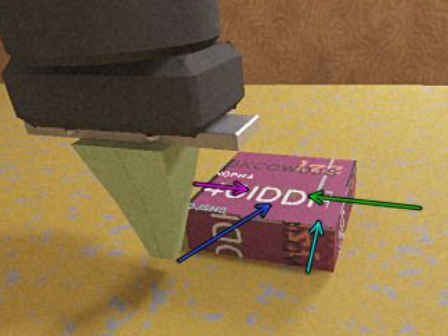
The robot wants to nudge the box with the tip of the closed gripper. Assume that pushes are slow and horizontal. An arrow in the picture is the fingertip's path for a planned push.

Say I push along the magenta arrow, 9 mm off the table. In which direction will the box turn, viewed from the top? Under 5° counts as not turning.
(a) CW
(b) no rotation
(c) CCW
a
